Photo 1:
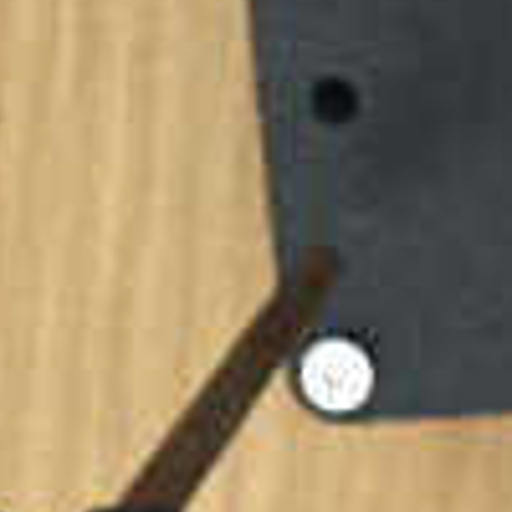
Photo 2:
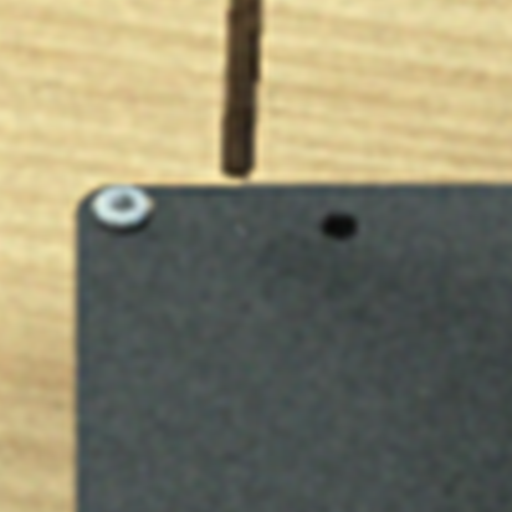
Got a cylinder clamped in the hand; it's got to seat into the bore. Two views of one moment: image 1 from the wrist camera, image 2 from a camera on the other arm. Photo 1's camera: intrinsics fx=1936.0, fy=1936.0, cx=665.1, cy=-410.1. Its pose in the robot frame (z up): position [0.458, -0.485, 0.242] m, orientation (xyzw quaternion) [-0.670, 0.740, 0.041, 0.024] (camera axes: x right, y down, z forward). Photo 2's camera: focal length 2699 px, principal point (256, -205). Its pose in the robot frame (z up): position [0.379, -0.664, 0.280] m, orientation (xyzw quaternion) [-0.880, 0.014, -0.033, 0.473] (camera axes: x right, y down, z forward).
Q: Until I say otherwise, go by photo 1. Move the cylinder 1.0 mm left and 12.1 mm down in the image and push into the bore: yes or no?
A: No. That move goes the wrong way. Shift the cylinder 1.0 mm left and 12.1 mm up in the image. Then guide it straight in.
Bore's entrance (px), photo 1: (334, 100)
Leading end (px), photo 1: (320, 265)
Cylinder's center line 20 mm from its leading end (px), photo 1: (252, 361)
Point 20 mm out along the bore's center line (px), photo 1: (270, 171)
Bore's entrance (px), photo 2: (339, 226)
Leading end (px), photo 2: (236, 167)
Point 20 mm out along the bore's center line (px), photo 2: (350, 91)
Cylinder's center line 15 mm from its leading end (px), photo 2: (242, 64)
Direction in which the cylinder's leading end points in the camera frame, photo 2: [-0.04, 0.83, 0.55]
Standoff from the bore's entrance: 8.7 mm
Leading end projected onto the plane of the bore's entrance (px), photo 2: (233, 225)
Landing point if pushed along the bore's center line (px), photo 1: (345, 230)
